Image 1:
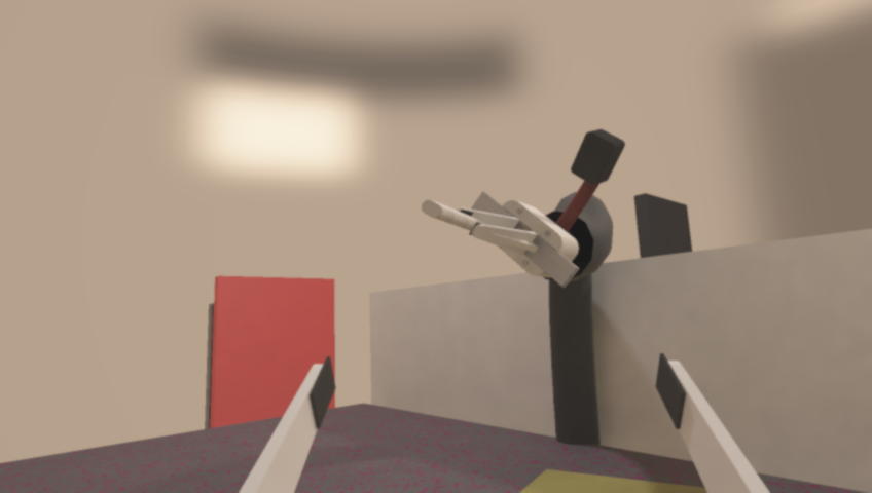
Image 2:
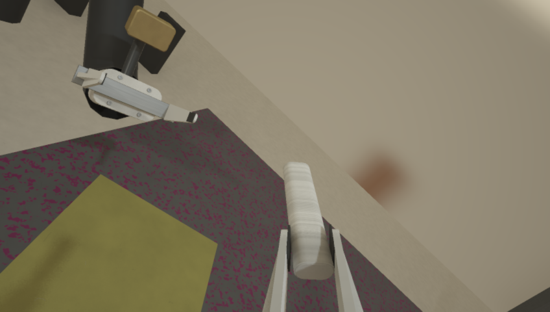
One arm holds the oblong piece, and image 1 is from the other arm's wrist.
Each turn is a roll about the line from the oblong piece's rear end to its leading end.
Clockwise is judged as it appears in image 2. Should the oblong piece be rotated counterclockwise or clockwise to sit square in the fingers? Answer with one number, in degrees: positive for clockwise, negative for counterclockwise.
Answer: -11

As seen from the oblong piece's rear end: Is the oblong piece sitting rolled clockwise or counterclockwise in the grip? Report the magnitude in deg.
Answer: 11 deg clockwise
